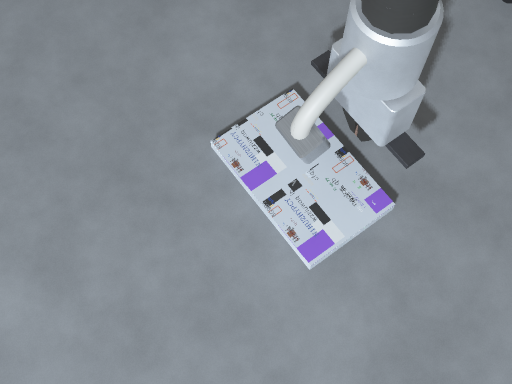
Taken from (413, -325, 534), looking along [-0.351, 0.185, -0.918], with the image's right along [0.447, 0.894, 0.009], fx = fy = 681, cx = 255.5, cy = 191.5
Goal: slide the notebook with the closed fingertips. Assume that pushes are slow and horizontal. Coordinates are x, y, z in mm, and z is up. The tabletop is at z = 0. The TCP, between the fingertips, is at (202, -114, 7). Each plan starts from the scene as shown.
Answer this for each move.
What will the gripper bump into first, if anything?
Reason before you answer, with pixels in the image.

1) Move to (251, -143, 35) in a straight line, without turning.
Path of the gripper's tip: (358, 133) to (362, 180)
Height above the table: 7 mm to 35 mm
Nothing is in the way.
Answer: Nothing

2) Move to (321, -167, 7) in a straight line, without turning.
Path of the gripper's tip: (358, 133) to (374, 277)
Height above the table: 7 mm to 7 mm
After 30 mm, a finger hits the notebook at (352, 155).
Answer: The notebook

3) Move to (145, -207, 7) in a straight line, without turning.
Path of the gripper's tip: (358, 133) to (234, 124)
Height above the table: 7 mm to 7 mm
After 22 mm, a finger hits the notebook at (323, 123).
Answer: The notebook

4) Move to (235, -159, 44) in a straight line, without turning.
Path of the gripper's tip: (358, 133) to (337, 166)
Height above the table: 7 mm to 44 mm
Nothing is in the way.
Answer: Nothing

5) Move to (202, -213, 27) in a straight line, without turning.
Path of the gripper's tip: (358, 133) to (258, 169)
Height above the table: 7 mm to 27 mm
After 18 mm, a finger hits the notebook at (332, 134).
Answer: The notebook
